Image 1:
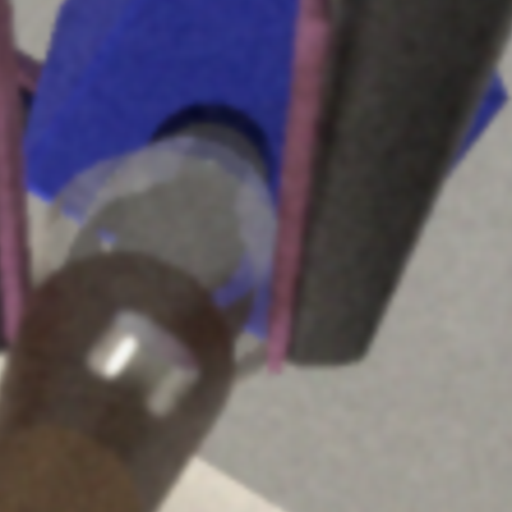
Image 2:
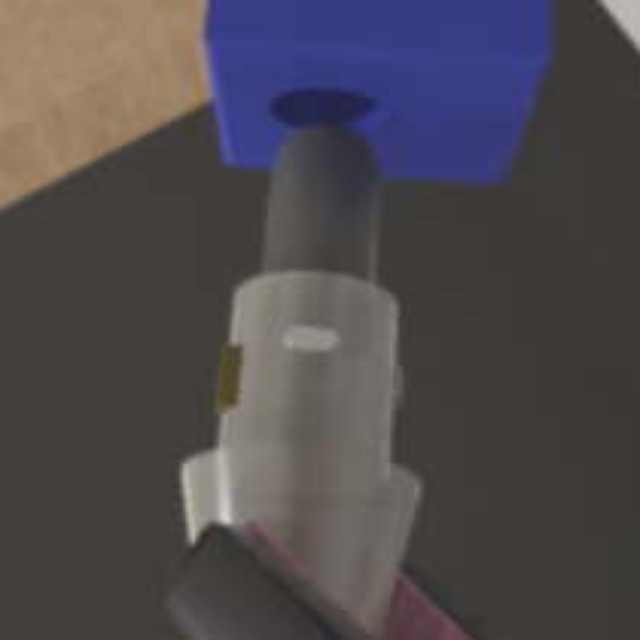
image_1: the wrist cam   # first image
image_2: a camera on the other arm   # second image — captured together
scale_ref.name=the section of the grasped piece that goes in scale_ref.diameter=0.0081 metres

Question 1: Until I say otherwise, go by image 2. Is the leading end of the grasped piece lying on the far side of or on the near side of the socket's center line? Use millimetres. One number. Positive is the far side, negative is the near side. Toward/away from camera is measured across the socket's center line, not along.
0.1

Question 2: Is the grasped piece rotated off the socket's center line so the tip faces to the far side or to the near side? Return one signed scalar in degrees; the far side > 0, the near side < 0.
7

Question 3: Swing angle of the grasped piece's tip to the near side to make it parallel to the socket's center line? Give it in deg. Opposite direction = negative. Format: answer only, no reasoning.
7

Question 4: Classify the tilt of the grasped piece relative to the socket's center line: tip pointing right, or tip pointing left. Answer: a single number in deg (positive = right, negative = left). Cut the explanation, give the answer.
1
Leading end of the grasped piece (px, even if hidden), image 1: [210, 176]
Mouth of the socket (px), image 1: [208, 166]
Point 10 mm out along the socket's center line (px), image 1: [207, 214]
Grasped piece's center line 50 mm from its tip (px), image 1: [89, 430]
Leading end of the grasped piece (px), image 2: [329, 144]
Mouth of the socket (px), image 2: [328, 111]
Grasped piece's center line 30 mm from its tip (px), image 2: [296, 548]
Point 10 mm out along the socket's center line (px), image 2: [319, 237]
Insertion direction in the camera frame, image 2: [0.05, -0.93, 0.38]
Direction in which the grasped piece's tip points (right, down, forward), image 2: [0.06, -0.87, 0.49]
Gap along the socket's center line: 2.6 mm
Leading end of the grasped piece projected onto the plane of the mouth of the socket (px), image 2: [331, 112]
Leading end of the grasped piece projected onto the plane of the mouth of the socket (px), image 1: [211, 164]
